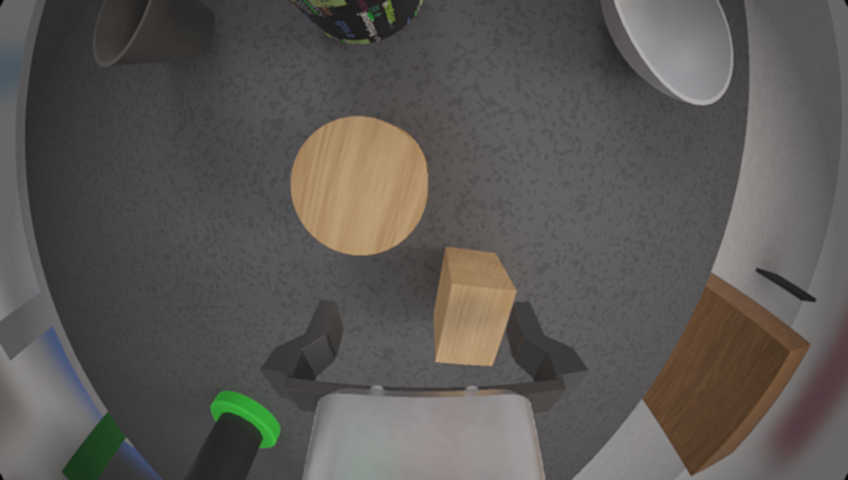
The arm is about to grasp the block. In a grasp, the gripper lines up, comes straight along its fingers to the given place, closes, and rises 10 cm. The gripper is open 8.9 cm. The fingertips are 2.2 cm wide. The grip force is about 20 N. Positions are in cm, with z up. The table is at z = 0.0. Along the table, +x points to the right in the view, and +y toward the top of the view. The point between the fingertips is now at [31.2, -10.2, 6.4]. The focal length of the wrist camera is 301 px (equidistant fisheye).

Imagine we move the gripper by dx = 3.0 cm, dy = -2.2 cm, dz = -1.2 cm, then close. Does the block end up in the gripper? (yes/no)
yes

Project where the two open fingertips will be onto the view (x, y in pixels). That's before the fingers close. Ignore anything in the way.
[399, 336] and [545, 332]

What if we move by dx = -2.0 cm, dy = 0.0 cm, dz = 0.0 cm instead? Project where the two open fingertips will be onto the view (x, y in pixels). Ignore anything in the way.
[306, 313] and [473, 317]

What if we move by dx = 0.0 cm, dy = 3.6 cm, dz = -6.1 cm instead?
[358, 218] and [492, 219]
